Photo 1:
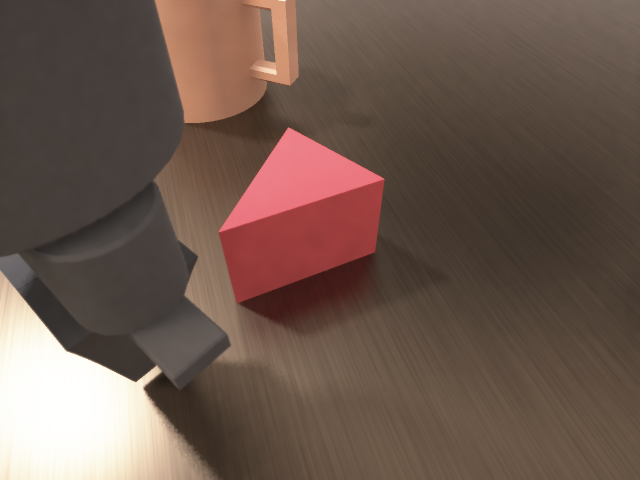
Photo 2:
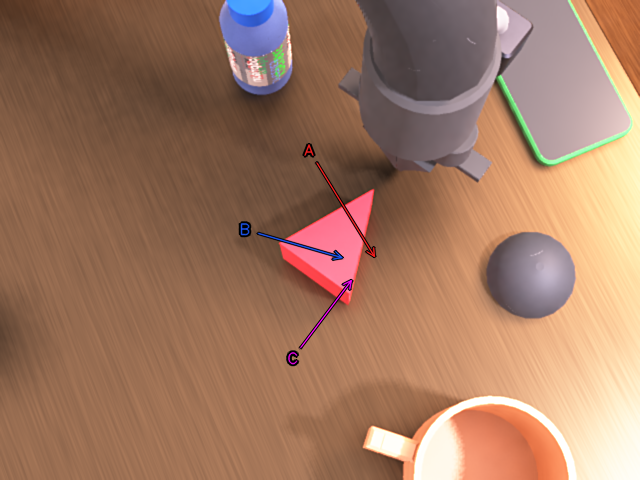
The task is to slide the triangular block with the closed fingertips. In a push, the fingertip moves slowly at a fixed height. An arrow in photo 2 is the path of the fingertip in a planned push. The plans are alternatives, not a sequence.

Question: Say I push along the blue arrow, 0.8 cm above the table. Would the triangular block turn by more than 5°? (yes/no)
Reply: yes

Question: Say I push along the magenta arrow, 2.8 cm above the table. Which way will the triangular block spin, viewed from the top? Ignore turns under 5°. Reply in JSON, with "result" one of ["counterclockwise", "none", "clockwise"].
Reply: {"result": "counterclockwise"}
